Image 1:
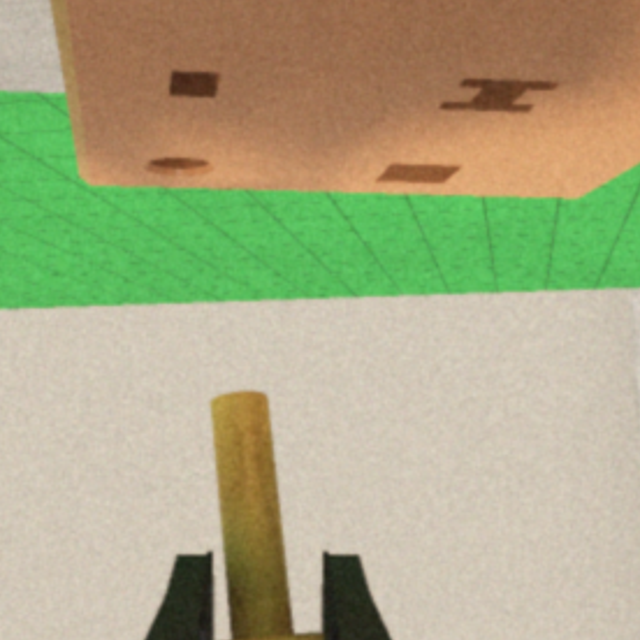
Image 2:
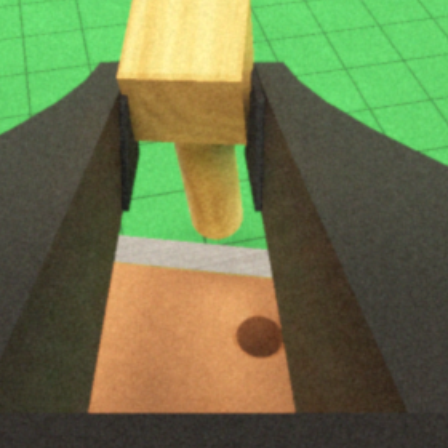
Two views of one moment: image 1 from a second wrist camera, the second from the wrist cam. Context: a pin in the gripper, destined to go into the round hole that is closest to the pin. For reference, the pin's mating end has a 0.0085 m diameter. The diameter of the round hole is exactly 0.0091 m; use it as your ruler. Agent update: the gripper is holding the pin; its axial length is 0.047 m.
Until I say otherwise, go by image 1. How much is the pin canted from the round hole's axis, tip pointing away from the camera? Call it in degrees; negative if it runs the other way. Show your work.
If it were straight, the pin would be seen about 87° from end-on
It's seen about 73° from end-on
Its back end leans 87 - 73 = 14° closer to the camera, so its tip points farther from the camera
=> 14
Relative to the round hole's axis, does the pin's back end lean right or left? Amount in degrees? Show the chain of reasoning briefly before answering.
Tip at (239, 400)
30 mm back along its center line: (260, 616)
If it were straight, that would be at (238, 617)
The difference has a component of 20.1 px right
At about 7.33 px/mm, that's 20.1 / 7.33 = 2.7 mm
Its back end leans asin(2.7 / 30) = 5° that way, so its tip points left
=> Right, 5°
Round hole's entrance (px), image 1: (179, 167)
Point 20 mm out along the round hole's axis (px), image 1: (177, 298)
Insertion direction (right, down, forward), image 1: [0.00, -0.98, 0.20]
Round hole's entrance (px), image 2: (259, 333)
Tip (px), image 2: (216, 215)
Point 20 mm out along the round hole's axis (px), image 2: (266, 270)
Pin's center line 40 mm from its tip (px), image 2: (191, 67)
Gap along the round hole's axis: 34.8 mm
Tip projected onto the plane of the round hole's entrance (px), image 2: (213, 333)
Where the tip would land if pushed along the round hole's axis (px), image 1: (239, 167)
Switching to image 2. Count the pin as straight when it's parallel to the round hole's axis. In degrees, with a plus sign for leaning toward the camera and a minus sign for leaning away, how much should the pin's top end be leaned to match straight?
-14°
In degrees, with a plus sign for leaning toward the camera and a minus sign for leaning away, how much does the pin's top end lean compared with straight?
+14°
